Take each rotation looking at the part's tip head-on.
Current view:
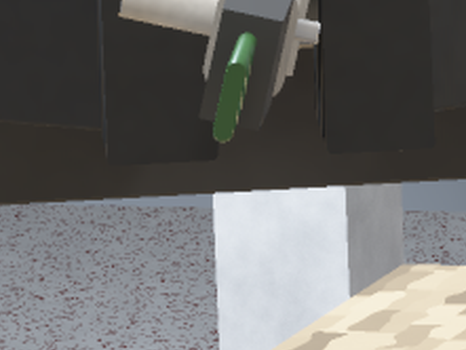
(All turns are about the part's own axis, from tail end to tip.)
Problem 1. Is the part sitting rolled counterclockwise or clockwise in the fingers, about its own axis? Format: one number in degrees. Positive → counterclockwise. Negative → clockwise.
-15

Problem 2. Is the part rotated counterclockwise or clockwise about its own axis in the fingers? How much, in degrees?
Clockwise, 15°

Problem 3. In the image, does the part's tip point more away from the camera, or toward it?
Toward
